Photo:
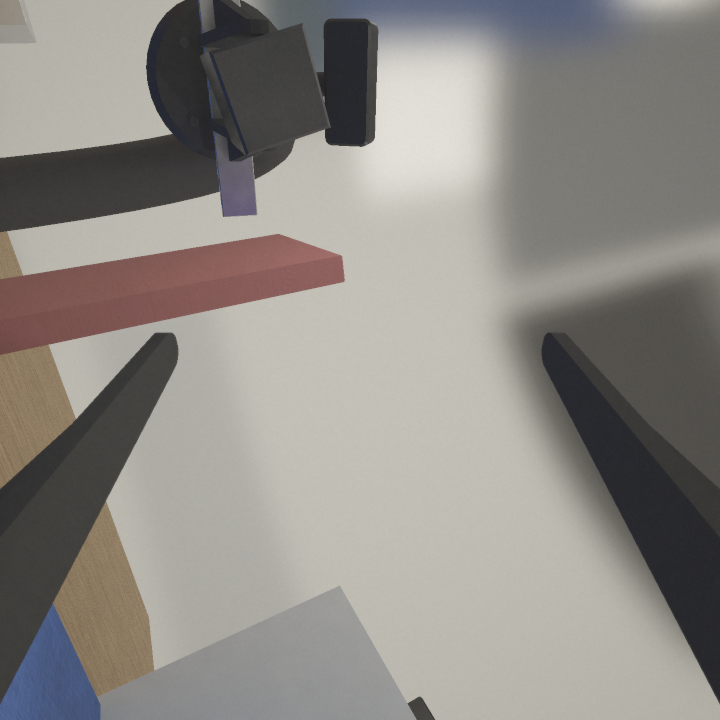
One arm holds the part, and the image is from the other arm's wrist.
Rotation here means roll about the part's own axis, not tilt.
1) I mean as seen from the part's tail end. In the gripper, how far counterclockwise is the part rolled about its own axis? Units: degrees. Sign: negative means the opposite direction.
-16

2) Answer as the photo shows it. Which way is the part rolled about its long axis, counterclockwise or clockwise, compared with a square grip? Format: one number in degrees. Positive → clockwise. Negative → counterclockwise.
-16

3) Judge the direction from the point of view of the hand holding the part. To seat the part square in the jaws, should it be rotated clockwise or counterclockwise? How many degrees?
16 deg counterclockwise

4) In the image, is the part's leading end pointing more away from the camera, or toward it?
Toward
